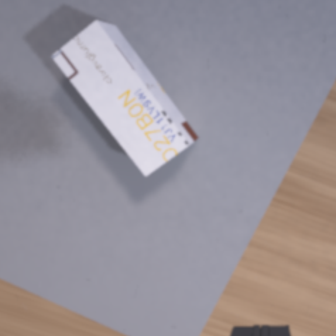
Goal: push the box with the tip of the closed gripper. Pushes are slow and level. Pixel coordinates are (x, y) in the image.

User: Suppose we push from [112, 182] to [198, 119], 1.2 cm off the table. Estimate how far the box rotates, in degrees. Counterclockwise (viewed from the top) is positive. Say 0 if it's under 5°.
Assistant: 50
